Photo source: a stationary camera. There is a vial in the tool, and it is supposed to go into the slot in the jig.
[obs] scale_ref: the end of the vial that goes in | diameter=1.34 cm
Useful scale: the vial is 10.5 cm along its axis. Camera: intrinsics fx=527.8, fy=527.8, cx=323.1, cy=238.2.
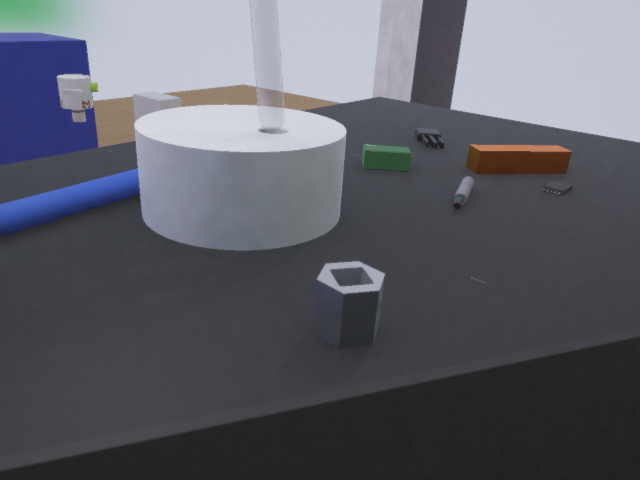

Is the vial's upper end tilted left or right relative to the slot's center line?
Left
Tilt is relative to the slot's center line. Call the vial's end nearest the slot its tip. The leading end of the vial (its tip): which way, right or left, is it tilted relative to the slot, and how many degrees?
Right, 5°
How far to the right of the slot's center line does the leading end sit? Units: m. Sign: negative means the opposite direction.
-0.0002
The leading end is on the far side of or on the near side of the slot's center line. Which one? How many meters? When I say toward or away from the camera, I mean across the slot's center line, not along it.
Can't tell exactly from this view: somewhere between 0.0050 m to the near side and 0.0050 m to the far side. I'd look again from closer, or from another side.
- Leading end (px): [272, 130]
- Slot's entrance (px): [273, 130]
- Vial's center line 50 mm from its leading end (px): [265, 28]
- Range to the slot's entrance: 28.6 cm
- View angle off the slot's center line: 77°
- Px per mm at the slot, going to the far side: 0.4
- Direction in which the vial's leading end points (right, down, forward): [0.03, 0.91, 0.42]
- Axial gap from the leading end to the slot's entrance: 0.0003 m
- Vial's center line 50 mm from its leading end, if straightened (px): [275, 28]
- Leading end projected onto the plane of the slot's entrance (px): [272, 131]
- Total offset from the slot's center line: 0.0027 m
